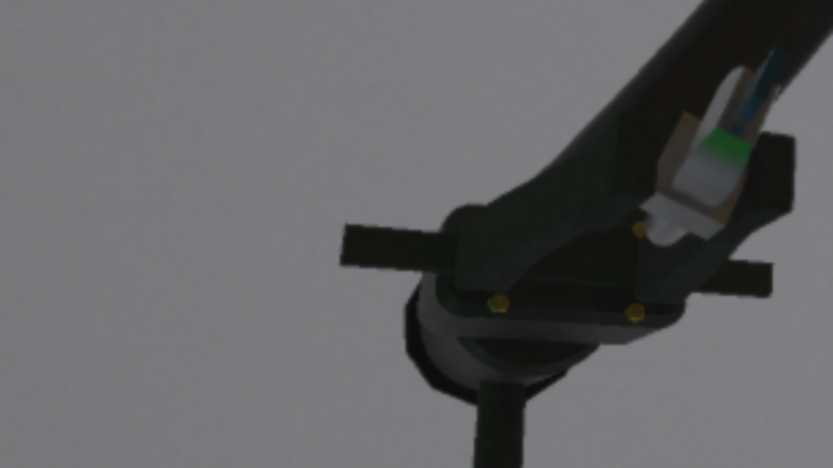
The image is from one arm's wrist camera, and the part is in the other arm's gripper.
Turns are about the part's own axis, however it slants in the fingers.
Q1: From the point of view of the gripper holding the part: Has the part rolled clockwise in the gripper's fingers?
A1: No
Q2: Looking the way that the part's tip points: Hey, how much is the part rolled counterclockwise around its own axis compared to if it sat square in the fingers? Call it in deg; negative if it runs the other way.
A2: 22
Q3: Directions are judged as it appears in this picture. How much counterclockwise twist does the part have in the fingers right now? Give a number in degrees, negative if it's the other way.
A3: -22
